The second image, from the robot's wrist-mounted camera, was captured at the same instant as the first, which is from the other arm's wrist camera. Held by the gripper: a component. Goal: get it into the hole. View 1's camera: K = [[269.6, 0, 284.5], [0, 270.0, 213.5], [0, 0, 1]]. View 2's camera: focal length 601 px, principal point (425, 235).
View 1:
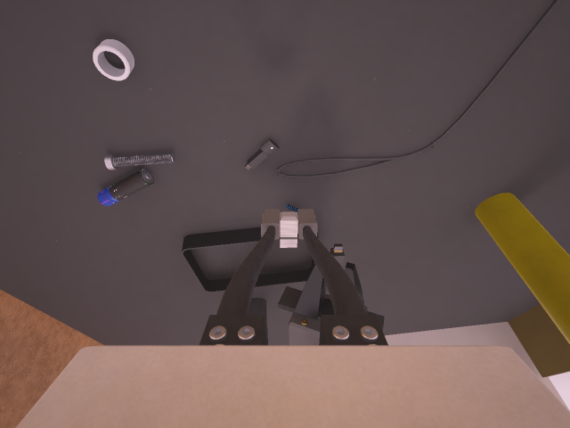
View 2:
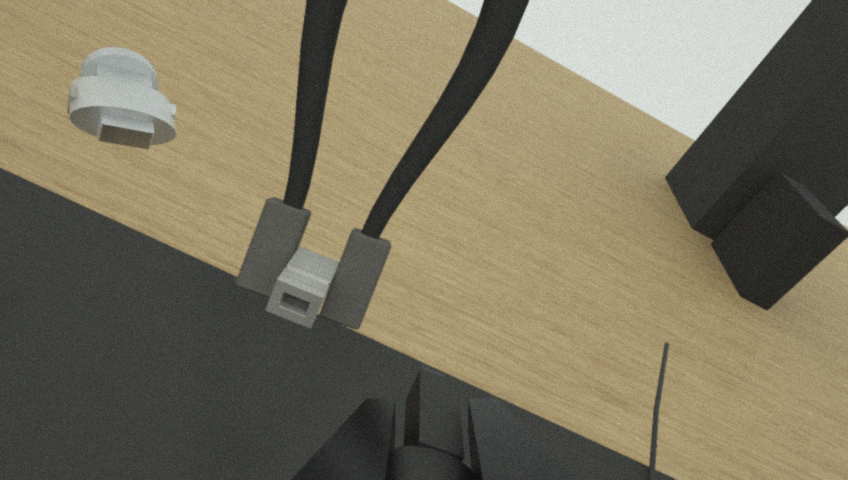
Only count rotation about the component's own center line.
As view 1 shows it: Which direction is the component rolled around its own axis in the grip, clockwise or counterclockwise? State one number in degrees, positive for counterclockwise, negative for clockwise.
23

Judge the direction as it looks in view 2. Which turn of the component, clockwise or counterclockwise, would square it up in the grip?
Counterclockwise

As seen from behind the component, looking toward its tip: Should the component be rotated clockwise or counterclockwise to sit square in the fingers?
Counterclockwise

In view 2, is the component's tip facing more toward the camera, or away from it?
Away

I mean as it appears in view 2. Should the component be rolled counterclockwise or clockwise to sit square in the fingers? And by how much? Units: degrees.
Counterclockwise, 23°

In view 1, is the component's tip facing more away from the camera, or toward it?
Toward
